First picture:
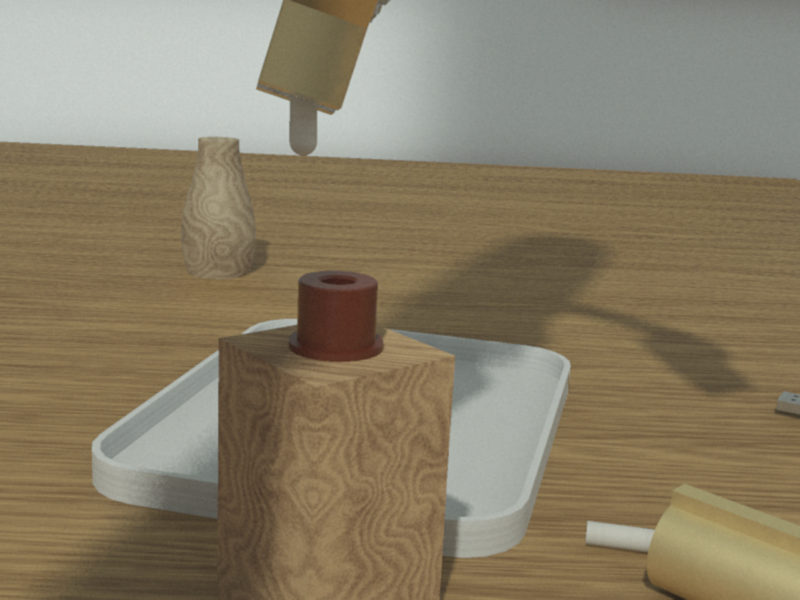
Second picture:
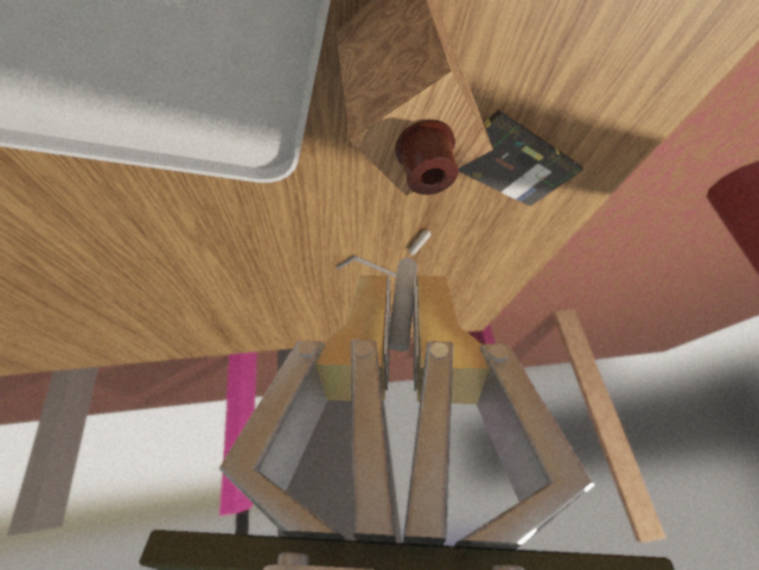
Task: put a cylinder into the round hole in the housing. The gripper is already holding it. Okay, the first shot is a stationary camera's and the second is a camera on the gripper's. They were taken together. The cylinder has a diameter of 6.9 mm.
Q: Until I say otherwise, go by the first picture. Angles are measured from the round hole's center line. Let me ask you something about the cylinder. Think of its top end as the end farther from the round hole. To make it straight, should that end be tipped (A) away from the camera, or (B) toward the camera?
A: B

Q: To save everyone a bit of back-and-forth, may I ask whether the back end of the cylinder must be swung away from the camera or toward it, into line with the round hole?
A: Toward

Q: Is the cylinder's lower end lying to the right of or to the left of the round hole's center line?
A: left

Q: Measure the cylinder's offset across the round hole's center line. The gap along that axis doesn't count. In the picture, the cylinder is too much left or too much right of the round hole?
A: Too much left

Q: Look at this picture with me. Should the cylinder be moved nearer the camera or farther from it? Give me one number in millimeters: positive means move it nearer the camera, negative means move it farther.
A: +12.8 mm

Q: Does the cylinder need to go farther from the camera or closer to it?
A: Closer to the camera, by 12.8 mm.

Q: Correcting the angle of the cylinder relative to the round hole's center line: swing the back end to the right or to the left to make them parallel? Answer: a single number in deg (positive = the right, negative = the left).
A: 1

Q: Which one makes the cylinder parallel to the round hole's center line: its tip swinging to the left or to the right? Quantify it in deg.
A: left, 1 degree
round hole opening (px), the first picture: [338, 279]
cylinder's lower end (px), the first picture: [303, 155]
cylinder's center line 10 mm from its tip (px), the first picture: [303, 114]
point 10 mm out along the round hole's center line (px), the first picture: [339, 239]
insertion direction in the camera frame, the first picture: [-0.05, 0.96, 0.26]
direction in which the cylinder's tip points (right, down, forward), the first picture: [-0.01, 1.00, 0.01]
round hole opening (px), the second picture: [432, 178]
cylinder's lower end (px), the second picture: [408, 259]
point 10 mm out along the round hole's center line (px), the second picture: [438, 199]
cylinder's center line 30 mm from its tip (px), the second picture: [399, 340]
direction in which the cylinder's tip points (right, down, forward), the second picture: [0.13, -0.89, 0.44]
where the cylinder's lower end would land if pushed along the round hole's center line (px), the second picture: [396, 197]
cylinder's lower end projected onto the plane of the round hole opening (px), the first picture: [300, 266]
